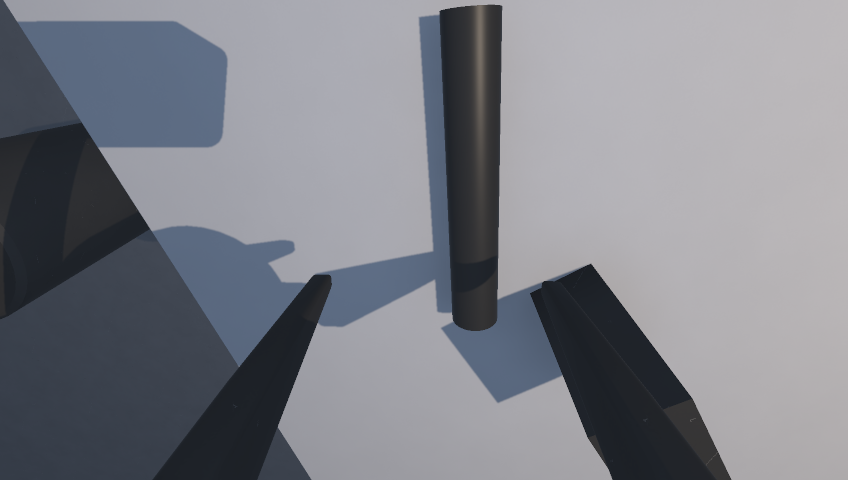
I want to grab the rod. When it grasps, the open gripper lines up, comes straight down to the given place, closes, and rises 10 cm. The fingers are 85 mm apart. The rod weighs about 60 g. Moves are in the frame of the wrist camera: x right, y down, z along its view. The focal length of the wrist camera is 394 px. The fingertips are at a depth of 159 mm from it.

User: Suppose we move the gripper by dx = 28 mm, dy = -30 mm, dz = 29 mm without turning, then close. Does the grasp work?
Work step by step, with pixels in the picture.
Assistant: Open fingertips: (404, 211) and (582, 216)
Their height above the table: 13 mm
Way in: clear.
The fingers overlap it by 12 mm from their tips.
Width at the pads: 24 mm
Once gripped, the pads press on it about 10° from head-on.
Weight: about 60 g
Center of mass: (472, 188), 12 mm horizontally from the middle of where it's gripped
The pads can hold that.
Answer: Yes
